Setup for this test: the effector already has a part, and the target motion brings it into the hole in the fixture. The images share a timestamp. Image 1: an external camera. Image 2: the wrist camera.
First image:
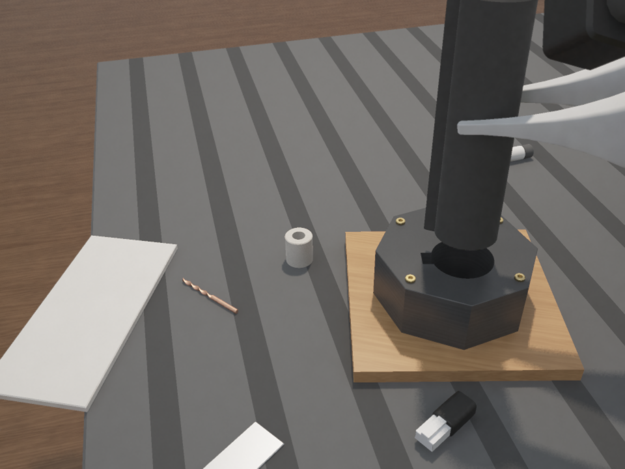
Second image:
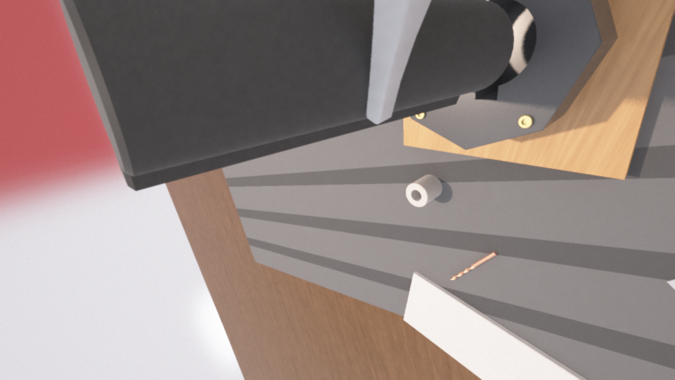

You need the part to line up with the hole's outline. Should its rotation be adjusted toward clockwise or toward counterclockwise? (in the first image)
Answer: It should be adjusted toward counterclockwise.

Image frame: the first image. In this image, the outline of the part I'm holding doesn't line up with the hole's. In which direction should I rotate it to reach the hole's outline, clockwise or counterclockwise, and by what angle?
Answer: Counterclockwise, 24°.

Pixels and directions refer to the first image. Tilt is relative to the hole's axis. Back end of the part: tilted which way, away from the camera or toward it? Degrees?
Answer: Away from the camera, 6°

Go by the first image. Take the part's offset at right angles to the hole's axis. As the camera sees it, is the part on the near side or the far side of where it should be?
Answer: the far side

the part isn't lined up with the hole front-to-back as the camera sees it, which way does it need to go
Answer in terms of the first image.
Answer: forward, toward the camera

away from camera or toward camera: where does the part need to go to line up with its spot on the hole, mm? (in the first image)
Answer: toward camera, 1.1 mm
